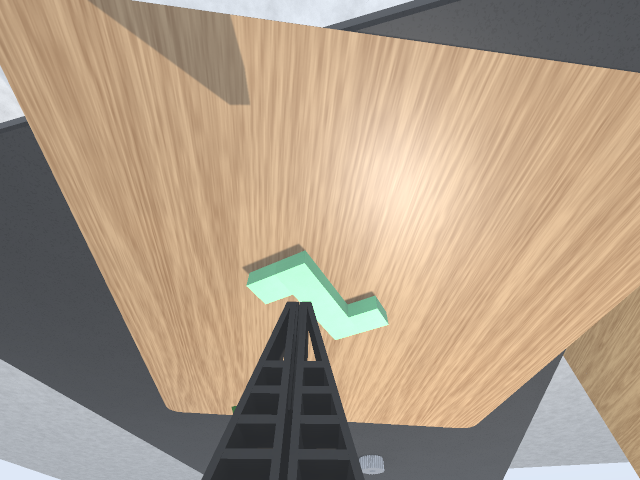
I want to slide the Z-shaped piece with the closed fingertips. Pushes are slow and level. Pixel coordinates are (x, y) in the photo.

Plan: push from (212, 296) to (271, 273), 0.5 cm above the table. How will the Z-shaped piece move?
It slides, and turns clockwise by about 20° (seen from above).
